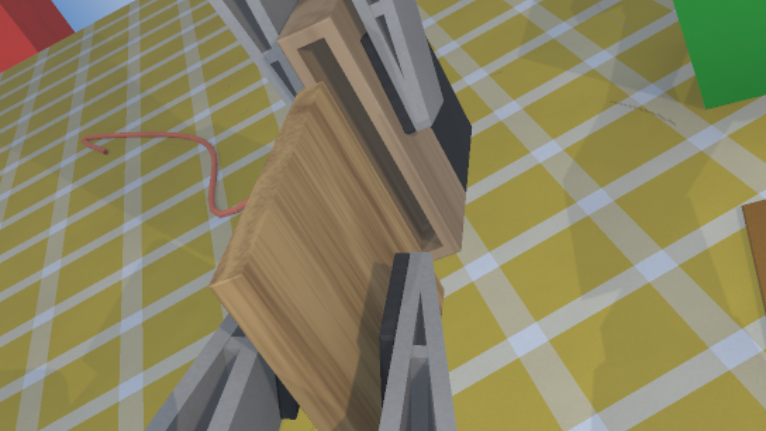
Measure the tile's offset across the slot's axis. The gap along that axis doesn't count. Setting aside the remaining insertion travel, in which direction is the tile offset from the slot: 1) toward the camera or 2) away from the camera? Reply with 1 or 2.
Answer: 2

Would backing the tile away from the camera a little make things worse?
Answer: Yes

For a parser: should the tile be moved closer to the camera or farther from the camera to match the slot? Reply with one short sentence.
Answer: It should be moved closer to the camera.

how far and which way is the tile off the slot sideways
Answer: 2 mm right

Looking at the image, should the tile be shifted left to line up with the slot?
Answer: Yes

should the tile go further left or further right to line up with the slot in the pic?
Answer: further left

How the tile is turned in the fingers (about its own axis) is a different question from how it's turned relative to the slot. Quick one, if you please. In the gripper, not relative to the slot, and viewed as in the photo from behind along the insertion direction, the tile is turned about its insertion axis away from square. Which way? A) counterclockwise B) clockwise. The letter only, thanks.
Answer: A
